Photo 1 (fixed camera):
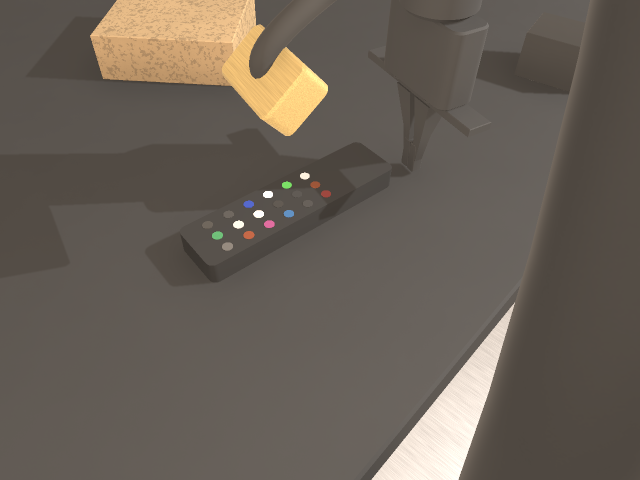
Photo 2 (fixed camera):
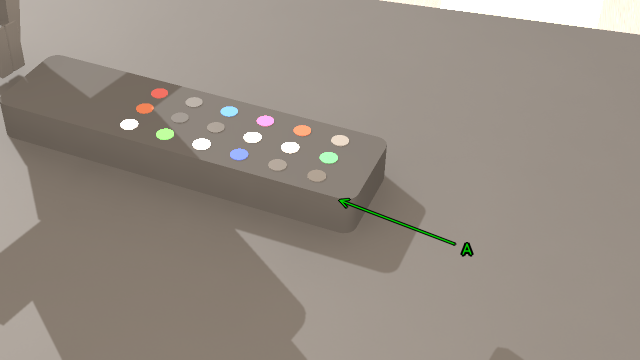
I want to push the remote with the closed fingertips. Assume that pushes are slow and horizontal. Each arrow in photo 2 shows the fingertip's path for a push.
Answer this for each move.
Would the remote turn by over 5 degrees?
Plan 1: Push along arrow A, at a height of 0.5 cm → No.
